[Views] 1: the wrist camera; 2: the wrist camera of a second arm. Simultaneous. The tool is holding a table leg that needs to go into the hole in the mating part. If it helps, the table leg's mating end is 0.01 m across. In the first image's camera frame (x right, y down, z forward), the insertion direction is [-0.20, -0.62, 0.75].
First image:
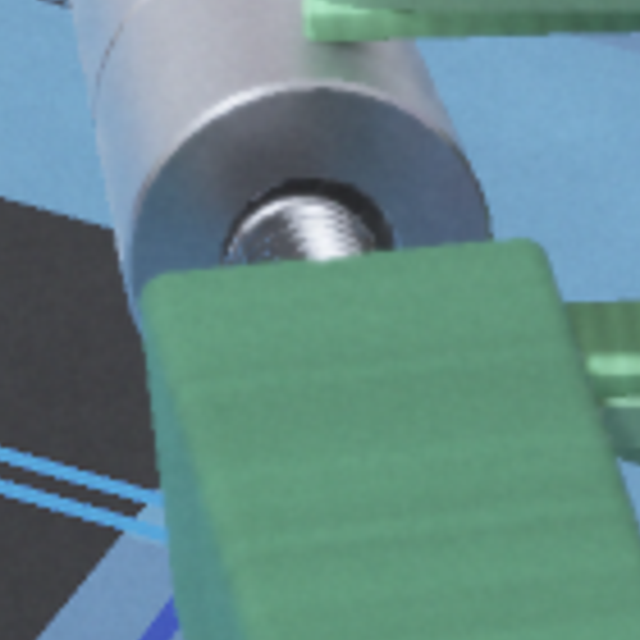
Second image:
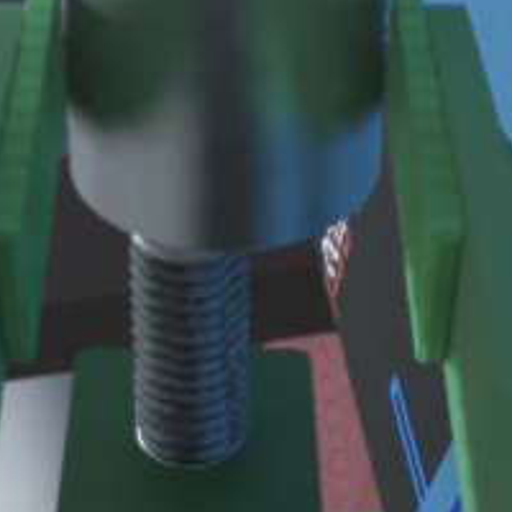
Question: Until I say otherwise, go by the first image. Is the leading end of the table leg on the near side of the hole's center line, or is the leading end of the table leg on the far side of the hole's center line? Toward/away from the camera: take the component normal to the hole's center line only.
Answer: Near side
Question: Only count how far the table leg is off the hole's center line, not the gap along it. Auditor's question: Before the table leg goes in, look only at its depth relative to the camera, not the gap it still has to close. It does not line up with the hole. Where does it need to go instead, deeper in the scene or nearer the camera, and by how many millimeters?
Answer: Deeper in the scene, 3.2 mm
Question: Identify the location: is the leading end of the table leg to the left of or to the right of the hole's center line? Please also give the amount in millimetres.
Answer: 0.7 mm left
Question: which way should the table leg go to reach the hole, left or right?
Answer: right
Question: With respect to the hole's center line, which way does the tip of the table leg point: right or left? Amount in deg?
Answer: 0 degrees
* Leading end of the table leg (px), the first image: [301, 268]
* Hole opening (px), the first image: [311, 264]
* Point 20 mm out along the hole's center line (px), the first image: [357, 407]
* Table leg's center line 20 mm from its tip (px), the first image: [349, 417]
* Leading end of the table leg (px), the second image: [188, 220]
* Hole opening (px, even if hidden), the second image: [225, 160]
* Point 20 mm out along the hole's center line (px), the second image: [225, 357]
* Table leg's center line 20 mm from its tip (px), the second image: [191, 407]
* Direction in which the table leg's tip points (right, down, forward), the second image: [0.00, -0.89, -0.45]
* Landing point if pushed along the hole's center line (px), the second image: [187, 151]
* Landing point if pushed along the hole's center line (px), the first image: [287, 223]
